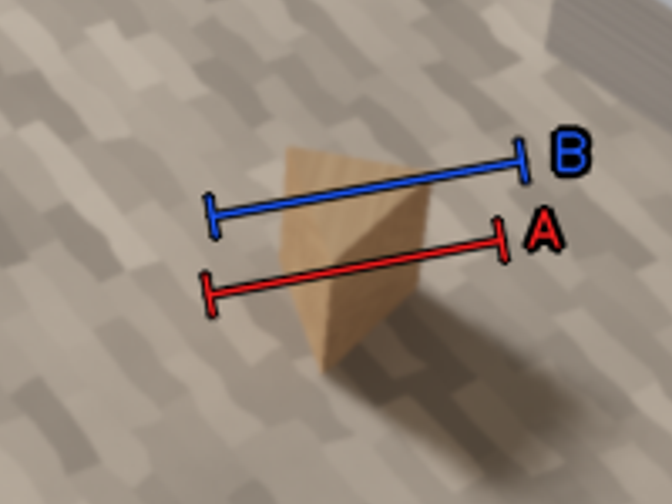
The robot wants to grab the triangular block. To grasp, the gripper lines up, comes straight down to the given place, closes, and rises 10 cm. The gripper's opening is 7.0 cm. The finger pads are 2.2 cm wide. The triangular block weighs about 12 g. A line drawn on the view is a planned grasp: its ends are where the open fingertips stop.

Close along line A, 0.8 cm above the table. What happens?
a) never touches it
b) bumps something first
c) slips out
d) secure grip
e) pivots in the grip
d
